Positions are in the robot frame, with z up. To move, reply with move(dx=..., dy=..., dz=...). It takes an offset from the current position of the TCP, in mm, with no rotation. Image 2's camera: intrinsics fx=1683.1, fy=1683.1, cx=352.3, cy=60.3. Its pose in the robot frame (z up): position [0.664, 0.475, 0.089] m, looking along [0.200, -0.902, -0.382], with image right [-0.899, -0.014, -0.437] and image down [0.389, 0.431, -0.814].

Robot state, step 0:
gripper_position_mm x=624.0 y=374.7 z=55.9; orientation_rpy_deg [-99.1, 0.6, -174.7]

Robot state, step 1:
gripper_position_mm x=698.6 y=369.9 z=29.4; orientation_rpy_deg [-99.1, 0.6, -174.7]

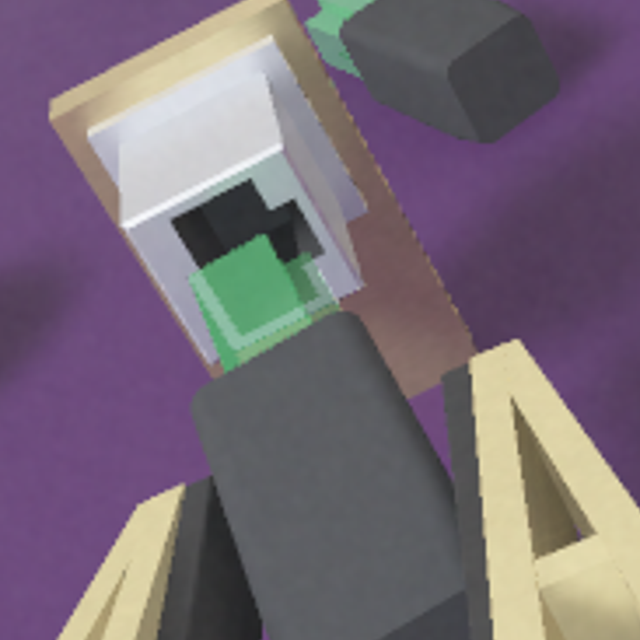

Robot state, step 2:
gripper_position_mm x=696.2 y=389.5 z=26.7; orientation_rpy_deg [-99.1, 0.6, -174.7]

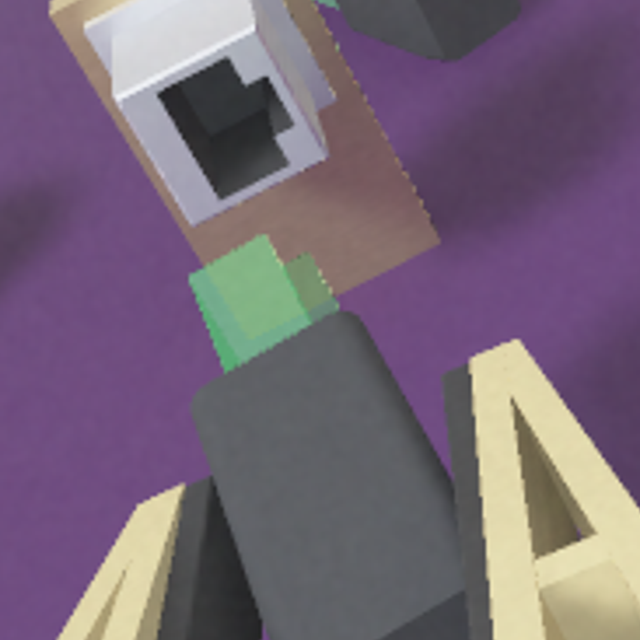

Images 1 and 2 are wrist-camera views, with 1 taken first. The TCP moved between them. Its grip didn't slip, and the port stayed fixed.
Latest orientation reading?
[-99.1, 0.6, -174.7]
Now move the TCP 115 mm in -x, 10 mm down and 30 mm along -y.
move(dx=-115.0, dy=-30.0, dz=-10.0)
